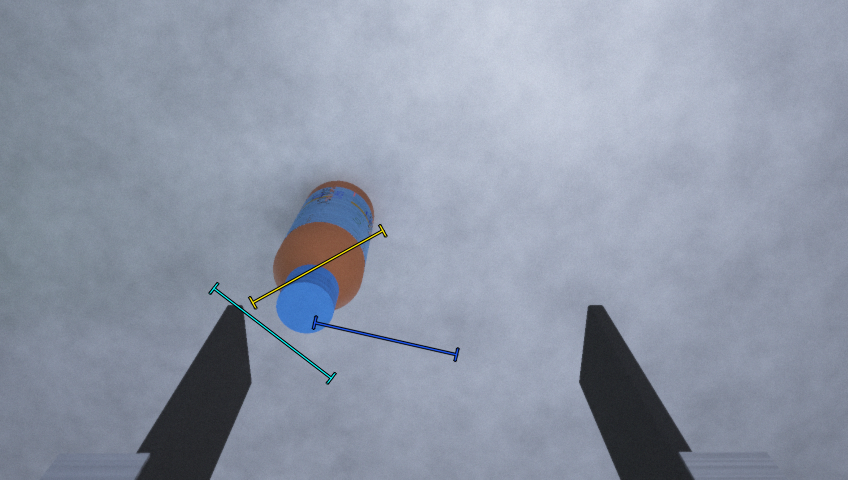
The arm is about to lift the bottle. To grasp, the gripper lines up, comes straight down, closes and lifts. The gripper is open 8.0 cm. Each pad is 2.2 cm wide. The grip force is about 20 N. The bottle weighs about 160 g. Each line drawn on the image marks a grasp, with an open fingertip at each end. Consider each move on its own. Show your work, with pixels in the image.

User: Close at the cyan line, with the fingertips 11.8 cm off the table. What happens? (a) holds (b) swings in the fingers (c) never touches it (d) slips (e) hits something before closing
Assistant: Open fingertips: [213, 288] and [331, 378]
Way in: clear.
Between the pads: nothing. They close 1.0 cm to the side of it.
Answer: c

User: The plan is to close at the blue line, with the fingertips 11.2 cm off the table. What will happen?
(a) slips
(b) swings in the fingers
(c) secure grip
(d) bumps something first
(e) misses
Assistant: Open fingertips: [314, 322] and [456, 354]
Way in: a finger hits the bottle at [308, 332].
Answer: d
